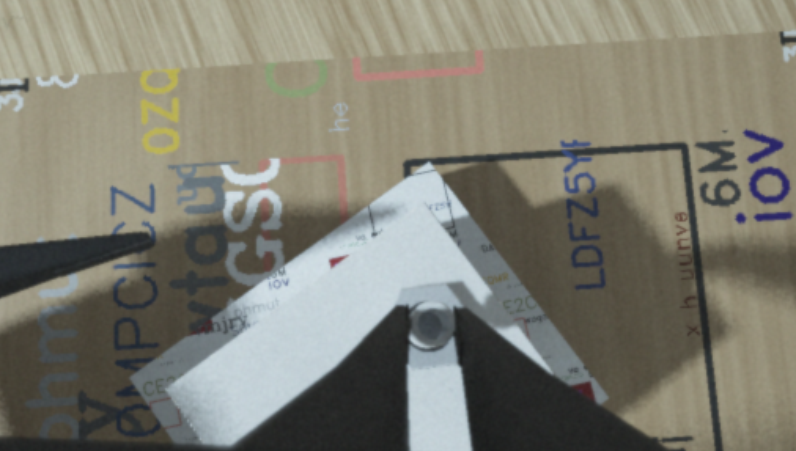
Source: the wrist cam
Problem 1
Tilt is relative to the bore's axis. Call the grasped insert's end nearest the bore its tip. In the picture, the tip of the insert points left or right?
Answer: left
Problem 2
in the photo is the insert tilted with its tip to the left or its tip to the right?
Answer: left
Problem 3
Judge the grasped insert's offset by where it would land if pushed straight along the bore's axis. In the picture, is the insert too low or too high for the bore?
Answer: It's too low in the picture.
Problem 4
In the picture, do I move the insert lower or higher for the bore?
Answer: Move it higher in the picture.
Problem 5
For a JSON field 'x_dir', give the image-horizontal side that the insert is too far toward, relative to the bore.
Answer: left
